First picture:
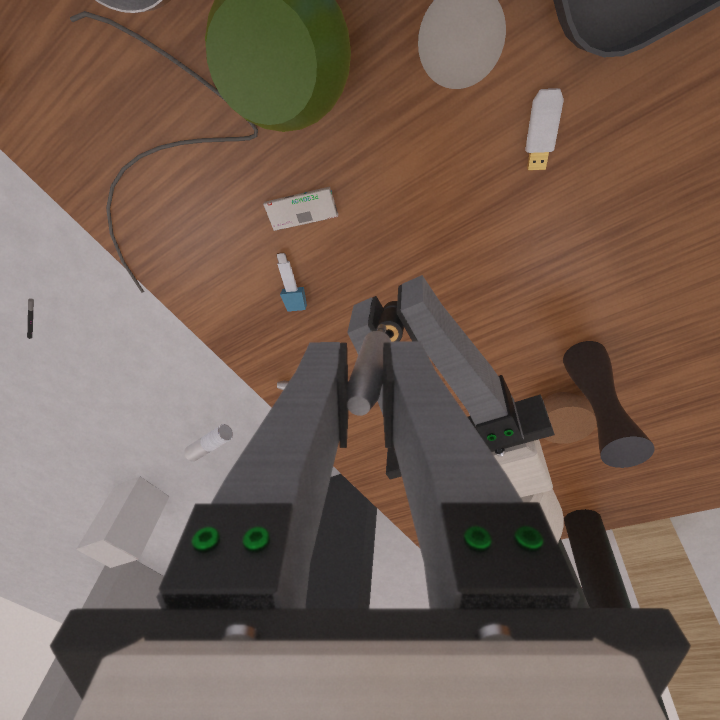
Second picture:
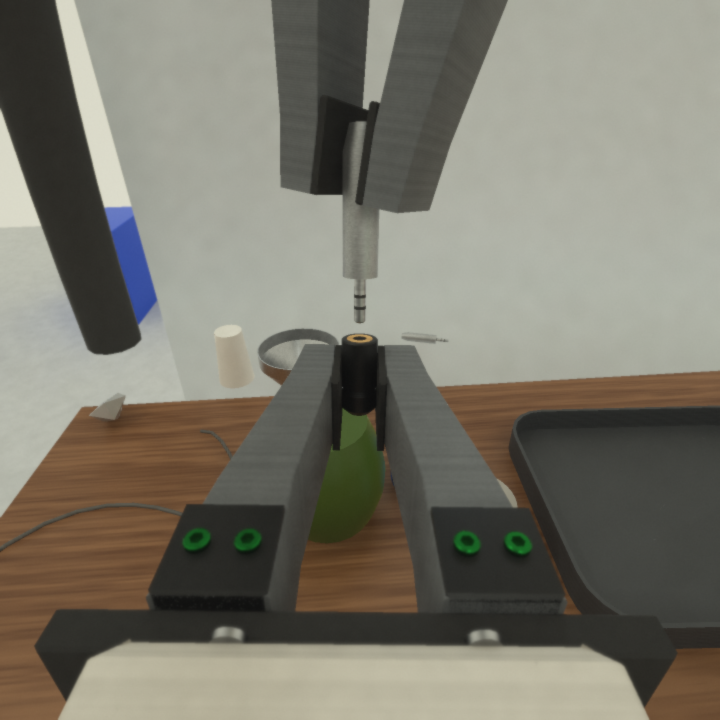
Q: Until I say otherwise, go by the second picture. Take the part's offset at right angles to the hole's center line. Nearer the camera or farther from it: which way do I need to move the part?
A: Nearer the camera.

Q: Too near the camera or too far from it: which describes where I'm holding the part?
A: Too far from it.

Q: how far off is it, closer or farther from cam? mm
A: farther, 4.9 mm
